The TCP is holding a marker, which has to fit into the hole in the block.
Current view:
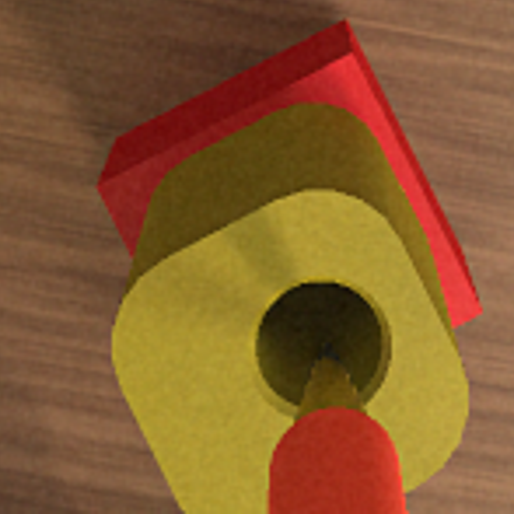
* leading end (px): [326, 347]
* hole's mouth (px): [319, 348]
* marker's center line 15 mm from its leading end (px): [330, 412]
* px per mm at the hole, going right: 8.9
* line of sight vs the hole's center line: 24°
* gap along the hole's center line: 1.4 mm
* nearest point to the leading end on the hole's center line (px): [319, 354]
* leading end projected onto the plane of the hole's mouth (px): [326, 342]
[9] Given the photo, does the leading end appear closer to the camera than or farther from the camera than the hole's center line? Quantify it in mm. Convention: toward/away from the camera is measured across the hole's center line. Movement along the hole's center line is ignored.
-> 0.7 mm closer
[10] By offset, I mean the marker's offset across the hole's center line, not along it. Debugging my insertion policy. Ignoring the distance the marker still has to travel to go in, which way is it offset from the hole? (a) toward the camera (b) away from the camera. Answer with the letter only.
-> a
